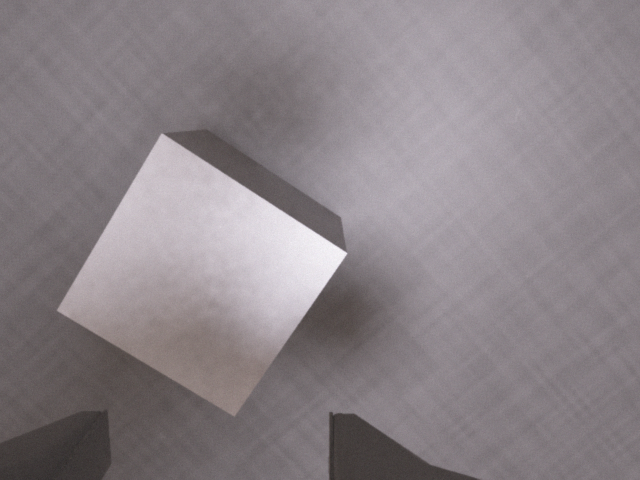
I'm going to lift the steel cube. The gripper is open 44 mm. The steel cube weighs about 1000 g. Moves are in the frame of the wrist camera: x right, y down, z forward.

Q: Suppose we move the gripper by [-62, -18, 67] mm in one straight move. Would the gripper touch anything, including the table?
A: Yes

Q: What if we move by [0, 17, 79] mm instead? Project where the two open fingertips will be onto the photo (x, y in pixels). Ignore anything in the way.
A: [194, 407] and [324, 408]
